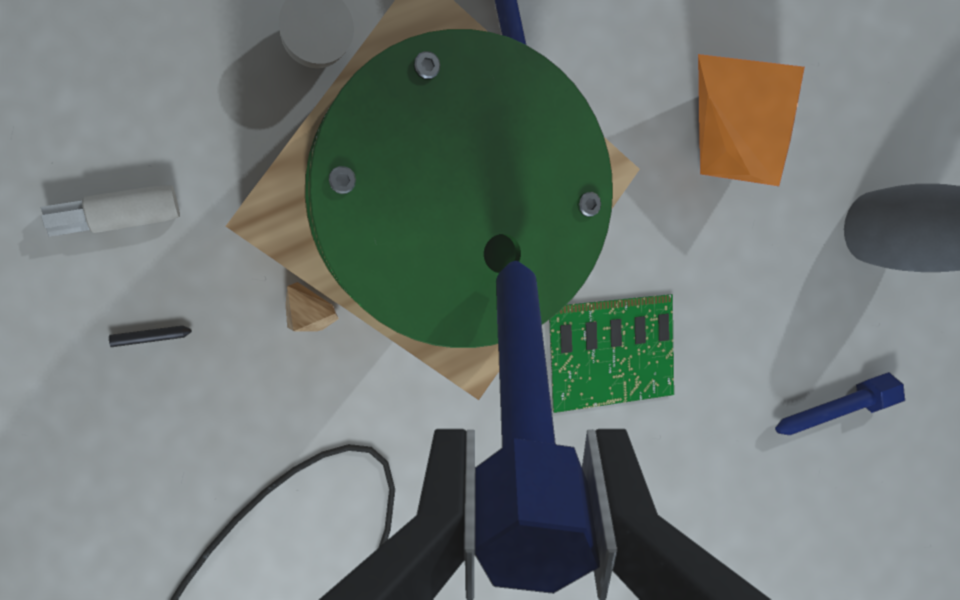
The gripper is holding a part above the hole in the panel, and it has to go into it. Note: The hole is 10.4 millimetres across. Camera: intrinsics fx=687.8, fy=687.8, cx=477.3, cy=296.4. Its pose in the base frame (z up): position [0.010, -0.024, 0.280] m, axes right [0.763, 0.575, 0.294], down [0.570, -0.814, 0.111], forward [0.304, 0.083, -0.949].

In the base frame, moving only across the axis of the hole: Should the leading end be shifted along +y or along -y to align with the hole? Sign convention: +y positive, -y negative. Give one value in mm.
2

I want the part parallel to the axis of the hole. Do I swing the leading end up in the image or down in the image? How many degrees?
down, 32.6 deg

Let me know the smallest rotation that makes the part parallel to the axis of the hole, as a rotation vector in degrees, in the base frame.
[-34, -6, 0]

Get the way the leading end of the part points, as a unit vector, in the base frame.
[-0.10, 0.55, -0.83]

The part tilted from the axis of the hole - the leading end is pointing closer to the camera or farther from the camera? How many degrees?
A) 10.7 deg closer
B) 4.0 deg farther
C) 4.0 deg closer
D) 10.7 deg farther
D

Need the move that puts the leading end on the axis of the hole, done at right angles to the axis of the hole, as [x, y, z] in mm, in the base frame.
[-2.9, 2.0, 0.0]

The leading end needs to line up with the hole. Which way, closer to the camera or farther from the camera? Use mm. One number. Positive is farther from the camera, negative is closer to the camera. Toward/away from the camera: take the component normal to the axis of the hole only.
-2

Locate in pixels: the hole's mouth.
(502, 253)

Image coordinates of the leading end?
(515, 268)

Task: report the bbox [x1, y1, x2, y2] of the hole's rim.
[483, 233, 521, 273]

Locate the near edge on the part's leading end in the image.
(506, 266)

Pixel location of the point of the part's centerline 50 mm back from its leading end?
(526, 412)

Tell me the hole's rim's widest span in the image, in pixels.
40 px

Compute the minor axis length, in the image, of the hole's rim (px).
37 px

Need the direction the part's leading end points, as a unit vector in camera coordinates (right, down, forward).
[0.00, -0.60, 0.80]

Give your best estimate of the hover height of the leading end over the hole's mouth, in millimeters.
7 mm

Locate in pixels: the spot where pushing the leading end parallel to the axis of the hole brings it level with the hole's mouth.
(506, 266)

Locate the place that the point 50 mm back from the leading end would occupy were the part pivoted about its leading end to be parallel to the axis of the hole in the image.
(608, 287)
